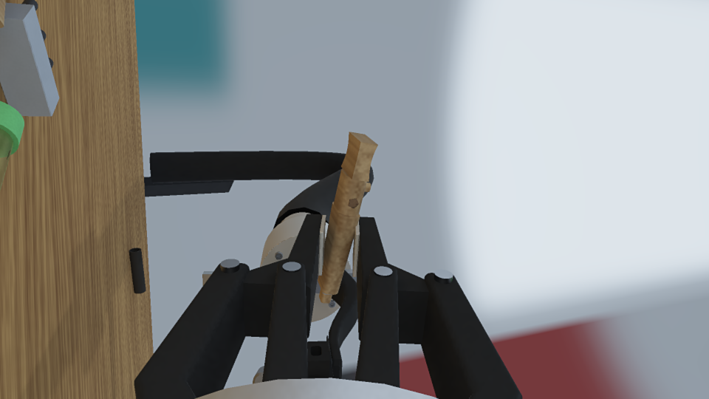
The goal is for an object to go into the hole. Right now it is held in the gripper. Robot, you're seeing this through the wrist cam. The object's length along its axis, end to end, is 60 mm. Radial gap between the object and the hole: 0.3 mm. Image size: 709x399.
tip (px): [324, 299]
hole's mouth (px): [316, 350]
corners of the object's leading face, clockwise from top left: [318, 295], [327, 295], [330, 303], [321, 303]
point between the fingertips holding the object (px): [339, 236]
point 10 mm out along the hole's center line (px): [317, 329]
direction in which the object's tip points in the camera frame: [-0.22, 0.92, 0.32]
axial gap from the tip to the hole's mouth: 26.0 mm
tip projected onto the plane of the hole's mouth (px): [321, 357]
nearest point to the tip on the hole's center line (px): [318, 293]
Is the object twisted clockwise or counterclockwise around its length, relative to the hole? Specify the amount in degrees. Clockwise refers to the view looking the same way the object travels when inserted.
Unclear from this view: probably between 13° clockwise and 15° counterclockwise. A closer look or another angle would help.
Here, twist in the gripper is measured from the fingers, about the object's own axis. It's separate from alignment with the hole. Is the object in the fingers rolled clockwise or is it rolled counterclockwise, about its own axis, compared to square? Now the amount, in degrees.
Can't tell exactly from this view: somewhere between 7° clockwise and 20° counterclockwise. I'd look again from closer, or from another side.
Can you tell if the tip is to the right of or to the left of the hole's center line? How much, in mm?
2.3 mm right
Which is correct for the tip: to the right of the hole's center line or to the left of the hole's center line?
right
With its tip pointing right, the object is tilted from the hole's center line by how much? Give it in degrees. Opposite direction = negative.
-9
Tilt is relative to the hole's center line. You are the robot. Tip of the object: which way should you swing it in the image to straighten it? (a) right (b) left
a
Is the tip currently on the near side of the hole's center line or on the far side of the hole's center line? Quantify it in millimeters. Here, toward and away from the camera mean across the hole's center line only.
3.8 mm to the near side
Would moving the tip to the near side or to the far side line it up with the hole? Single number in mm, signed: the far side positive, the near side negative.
+3.8
